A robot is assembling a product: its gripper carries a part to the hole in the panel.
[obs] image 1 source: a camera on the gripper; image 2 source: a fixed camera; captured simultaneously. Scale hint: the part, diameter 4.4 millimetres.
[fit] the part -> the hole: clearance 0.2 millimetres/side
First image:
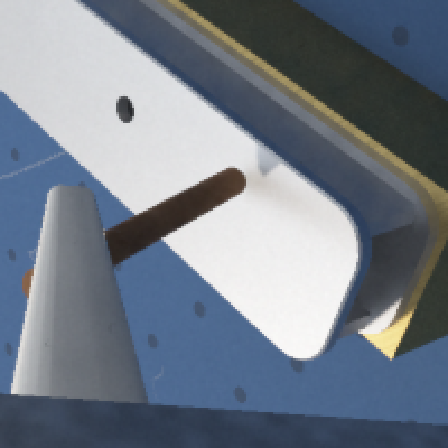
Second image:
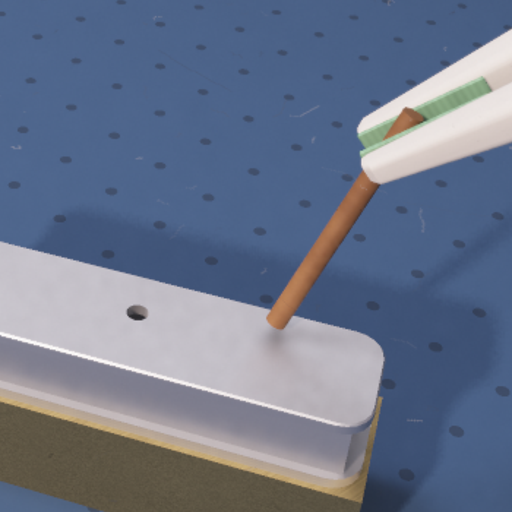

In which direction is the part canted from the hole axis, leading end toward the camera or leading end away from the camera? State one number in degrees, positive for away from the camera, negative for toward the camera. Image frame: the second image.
-7
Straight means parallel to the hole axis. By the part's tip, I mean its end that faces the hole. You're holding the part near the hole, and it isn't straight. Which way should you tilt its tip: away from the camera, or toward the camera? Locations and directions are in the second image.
away
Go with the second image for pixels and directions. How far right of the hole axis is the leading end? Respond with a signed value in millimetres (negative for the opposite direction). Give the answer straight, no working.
29
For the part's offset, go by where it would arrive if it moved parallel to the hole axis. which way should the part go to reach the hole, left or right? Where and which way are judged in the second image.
left
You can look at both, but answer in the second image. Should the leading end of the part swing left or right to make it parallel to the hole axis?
Right
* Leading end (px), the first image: (233, 181)
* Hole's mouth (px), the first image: (125, 109)
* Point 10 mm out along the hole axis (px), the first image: (78, 118)
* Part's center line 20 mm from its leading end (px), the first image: (175, 212)
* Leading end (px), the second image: (275, 322)
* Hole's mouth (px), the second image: (137, 312)
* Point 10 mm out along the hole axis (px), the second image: (140, 276)
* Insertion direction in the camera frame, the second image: [-0.06, 0.83, 0.55]
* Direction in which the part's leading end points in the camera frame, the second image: [-0.42, 0.79, 0.45]
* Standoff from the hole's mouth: 3 mm
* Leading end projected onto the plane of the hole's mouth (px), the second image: (274, 331)
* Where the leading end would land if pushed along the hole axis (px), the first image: (245, 178)
